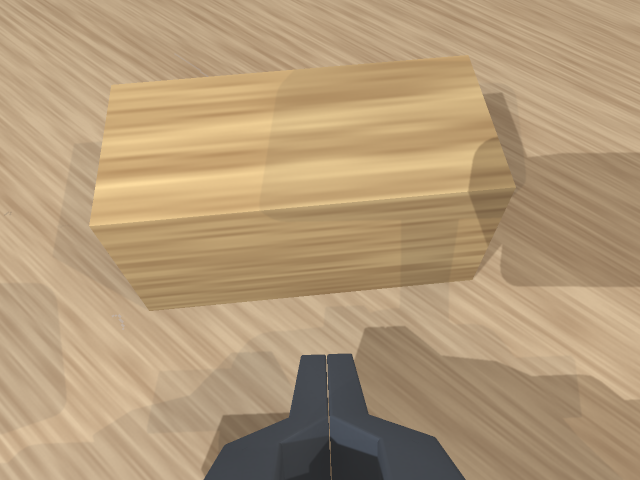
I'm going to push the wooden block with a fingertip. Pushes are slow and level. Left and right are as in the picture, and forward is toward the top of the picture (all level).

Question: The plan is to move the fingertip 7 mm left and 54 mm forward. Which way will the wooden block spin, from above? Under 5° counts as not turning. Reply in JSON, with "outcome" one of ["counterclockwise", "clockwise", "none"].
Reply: {"outcome": "none"}

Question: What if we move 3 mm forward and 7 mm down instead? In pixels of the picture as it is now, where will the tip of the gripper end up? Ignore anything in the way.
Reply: [328, 386]

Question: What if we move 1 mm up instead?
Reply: [327, 389]
